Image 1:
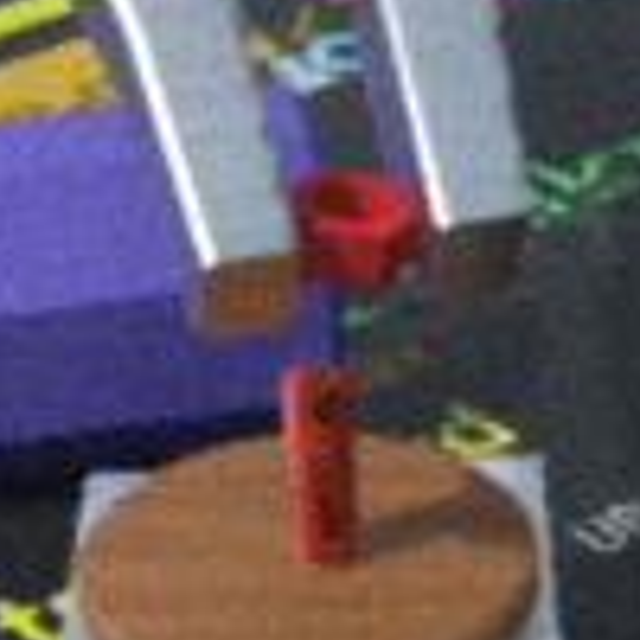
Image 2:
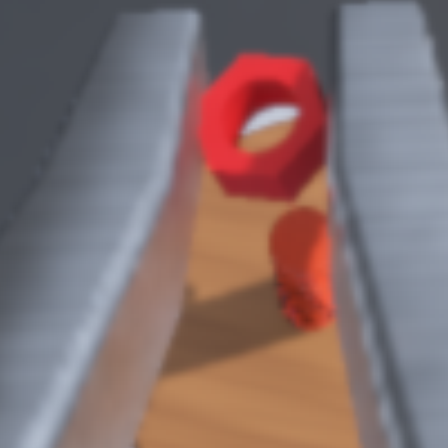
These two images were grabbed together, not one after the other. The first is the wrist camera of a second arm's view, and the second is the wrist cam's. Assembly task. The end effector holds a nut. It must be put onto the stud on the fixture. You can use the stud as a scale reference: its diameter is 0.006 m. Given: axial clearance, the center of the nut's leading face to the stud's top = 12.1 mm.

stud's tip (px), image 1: (317, 378)
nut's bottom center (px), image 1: (339, 260)
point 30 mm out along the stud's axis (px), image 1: (298, 27)
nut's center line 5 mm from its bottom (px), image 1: (350, 203)
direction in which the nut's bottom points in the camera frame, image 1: [-0.11, 0.76, 0.65]
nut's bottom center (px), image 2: (276, 143)
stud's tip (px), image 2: (302, 239)
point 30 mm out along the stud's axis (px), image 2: (279, 98)
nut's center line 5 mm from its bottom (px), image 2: (259, 114)
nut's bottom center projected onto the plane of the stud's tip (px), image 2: (285, 196)
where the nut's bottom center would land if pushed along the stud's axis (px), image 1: (345, 396)
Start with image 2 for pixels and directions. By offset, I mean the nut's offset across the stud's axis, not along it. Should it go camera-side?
Yes.
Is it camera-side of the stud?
No.
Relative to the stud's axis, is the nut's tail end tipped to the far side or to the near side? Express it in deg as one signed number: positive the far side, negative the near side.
7
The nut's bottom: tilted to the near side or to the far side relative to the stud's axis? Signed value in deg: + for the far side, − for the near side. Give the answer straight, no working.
-7
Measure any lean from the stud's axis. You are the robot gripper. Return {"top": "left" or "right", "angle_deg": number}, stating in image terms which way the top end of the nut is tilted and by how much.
{"top": "left", "angle_deg": 11}
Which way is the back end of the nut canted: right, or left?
It's canted left.
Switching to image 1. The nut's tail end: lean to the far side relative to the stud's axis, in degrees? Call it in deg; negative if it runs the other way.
-3
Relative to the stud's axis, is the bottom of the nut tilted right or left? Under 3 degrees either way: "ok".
left
